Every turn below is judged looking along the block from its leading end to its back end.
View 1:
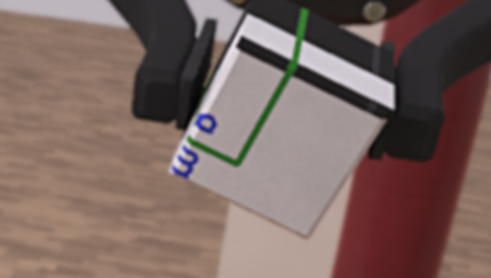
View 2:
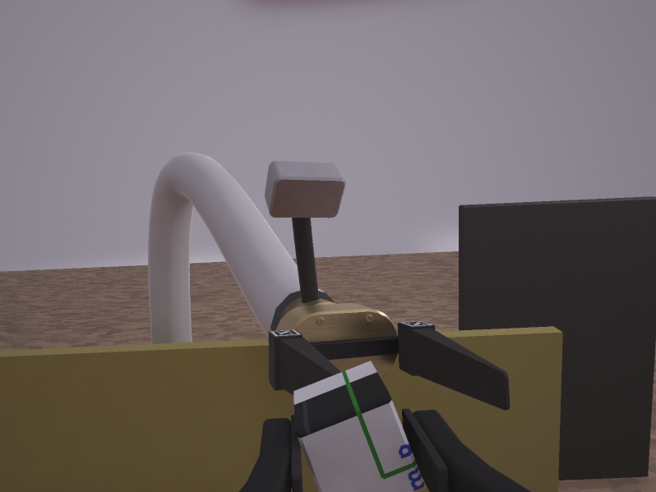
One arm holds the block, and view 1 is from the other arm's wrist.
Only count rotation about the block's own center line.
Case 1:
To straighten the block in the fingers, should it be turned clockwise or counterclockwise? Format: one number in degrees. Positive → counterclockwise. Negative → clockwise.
+18
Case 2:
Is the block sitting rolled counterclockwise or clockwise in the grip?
clockwise
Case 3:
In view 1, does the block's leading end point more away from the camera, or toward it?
toward
